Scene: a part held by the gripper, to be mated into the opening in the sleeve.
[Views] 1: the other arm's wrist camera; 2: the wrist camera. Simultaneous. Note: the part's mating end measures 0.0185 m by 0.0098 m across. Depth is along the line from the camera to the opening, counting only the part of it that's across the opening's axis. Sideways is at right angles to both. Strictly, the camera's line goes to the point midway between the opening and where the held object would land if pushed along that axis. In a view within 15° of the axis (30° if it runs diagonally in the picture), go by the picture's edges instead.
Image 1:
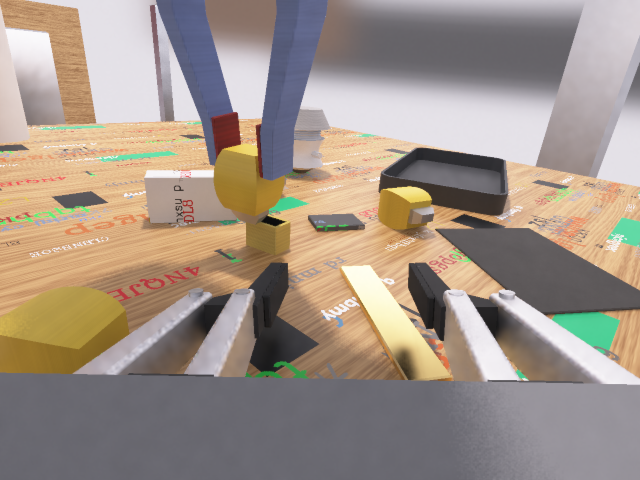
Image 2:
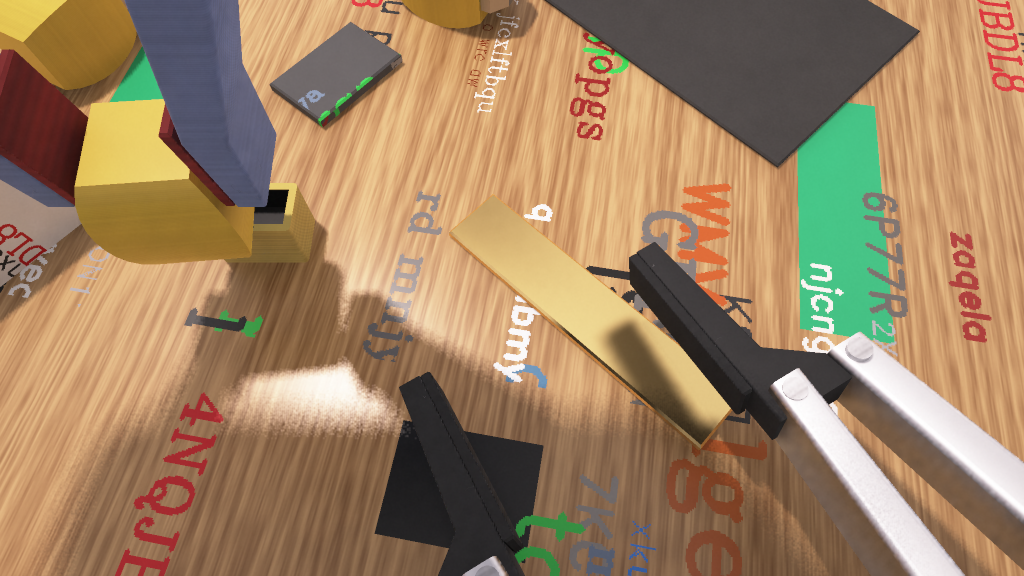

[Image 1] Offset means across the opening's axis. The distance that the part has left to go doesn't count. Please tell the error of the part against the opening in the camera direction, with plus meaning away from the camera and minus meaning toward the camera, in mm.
-6 mm
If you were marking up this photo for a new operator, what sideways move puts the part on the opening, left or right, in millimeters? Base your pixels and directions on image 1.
Right, 10 mm
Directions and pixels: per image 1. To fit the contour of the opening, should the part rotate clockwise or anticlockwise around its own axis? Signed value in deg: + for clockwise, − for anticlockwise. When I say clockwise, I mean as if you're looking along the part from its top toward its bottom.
6
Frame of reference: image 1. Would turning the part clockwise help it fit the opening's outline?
Yes.
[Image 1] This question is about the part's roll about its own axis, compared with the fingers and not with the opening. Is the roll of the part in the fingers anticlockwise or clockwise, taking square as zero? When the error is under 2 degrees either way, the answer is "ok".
anticlockwise
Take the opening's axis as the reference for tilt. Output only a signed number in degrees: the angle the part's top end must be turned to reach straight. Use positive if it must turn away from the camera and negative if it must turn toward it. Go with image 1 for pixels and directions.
2
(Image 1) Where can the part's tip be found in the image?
[250, 220]
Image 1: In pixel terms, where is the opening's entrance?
[268, 219]
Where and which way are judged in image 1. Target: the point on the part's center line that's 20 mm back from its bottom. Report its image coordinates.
[250, 186]
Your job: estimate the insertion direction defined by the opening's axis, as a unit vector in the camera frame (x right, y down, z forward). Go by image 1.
[-0.08, 0.91, 0.41]
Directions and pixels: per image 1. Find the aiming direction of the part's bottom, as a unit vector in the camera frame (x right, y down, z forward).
[-0.09, 0.89, 0.44]
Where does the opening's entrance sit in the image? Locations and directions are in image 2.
[248, 206]
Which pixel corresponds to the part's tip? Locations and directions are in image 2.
[221, 241]
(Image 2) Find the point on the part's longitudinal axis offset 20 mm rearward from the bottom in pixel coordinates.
[185, 197]
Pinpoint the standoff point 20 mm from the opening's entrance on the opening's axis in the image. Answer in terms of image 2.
[215, 158]
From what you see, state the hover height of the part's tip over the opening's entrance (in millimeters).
2
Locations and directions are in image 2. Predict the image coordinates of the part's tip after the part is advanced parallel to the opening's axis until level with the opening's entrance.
[224, 244]
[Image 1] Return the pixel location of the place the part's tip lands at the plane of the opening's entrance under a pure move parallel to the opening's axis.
[250, 223]
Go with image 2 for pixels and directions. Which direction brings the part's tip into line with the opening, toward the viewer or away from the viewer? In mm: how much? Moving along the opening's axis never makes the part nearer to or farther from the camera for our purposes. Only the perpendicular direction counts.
6 mm away
